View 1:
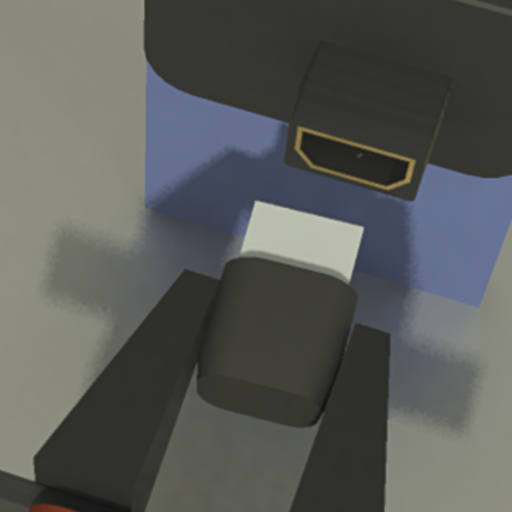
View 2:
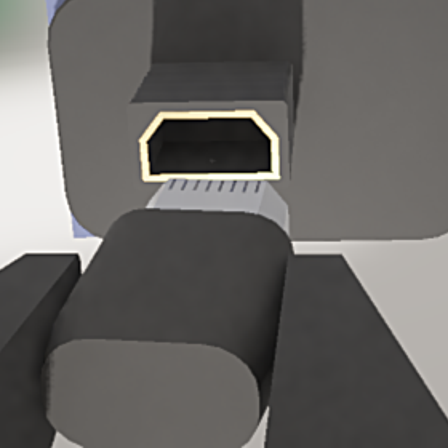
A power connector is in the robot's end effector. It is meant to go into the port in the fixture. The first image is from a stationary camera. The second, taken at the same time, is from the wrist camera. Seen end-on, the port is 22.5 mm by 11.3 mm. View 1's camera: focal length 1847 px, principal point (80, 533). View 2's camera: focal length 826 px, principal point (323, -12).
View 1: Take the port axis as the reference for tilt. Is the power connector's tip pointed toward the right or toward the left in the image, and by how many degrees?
Toward the left, 4°
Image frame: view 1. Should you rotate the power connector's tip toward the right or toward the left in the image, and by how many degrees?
Toward the right, 4°
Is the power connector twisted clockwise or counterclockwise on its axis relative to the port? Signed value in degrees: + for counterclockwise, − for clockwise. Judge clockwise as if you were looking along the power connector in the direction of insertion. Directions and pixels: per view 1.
-1
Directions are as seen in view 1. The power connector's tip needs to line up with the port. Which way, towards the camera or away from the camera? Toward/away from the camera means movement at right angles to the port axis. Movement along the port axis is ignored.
away
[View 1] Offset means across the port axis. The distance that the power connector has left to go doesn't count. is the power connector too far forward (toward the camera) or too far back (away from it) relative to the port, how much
too far forward, 1.4 mm
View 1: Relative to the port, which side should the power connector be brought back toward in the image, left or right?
Right
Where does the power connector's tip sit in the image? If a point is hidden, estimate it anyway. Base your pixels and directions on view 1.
(307, 226)
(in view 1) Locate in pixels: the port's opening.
(352, 161)
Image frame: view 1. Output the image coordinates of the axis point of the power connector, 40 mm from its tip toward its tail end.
(258, 401)
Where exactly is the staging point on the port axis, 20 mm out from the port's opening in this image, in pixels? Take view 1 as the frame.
(323, 242)
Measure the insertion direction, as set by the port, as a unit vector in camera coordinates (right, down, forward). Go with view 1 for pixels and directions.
[0.34, -0.88, 0.33]
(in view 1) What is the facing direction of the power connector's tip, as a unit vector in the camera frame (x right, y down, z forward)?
[0.28, -0.90, 0.34]
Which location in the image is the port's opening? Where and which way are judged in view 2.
(209, 146)
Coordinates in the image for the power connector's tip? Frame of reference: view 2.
(219, 208)
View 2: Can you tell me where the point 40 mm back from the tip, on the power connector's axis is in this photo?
(149, 399)
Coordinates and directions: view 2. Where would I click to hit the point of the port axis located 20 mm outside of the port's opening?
(191, 203)
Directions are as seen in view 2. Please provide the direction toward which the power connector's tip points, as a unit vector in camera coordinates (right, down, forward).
[0.07, -0.27, 0.96]
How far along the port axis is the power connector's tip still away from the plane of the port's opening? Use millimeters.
18.7 mm
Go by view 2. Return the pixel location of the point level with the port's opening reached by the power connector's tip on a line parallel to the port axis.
(232, 154)
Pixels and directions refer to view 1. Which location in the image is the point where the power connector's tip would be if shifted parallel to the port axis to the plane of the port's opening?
(334, 150)
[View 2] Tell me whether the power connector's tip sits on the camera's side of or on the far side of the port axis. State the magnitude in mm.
far side, 0.4 mm
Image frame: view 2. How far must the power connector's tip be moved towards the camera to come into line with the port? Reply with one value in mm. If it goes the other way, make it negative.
+0.4
